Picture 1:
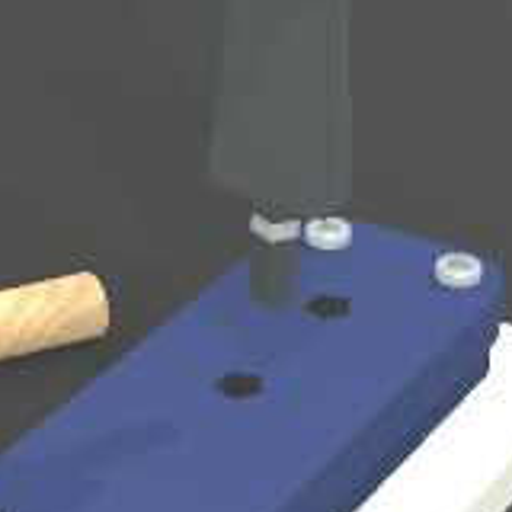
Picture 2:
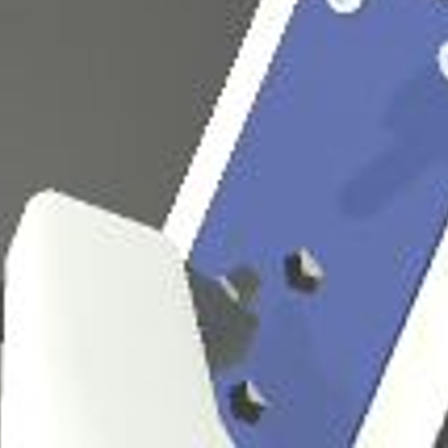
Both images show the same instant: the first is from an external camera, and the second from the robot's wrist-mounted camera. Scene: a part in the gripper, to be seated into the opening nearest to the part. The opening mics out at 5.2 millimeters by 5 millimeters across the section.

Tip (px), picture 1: x=272, y=300
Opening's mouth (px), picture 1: x=240, y=385
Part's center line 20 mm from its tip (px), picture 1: x=282, y=117
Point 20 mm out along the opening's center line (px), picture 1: x=240, y=205
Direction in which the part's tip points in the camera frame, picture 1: [-0.07, 0.80, 0.59]
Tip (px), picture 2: x=248, y=281
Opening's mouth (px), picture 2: x=301, y=272
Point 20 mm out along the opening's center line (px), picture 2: x=245, y=321
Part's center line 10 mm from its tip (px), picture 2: x=214, y=300
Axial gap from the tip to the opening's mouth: 10.5 mm
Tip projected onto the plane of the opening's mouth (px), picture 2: x=277, y=258
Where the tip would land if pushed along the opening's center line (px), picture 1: x=271, y=393

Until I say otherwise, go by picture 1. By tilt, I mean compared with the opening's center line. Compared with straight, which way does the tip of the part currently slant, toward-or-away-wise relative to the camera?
Away from the camera

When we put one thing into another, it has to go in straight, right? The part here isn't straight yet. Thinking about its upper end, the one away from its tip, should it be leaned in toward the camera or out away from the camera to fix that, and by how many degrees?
Out away from the camera, 3 degrees.

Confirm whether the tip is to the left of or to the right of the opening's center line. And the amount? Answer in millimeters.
3.1 mm right

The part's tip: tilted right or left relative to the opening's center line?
Left

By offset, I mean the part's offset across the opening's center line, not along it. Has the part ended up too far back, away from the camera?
No

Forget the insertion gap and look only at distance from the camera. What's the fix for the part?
Move it away from the camera.
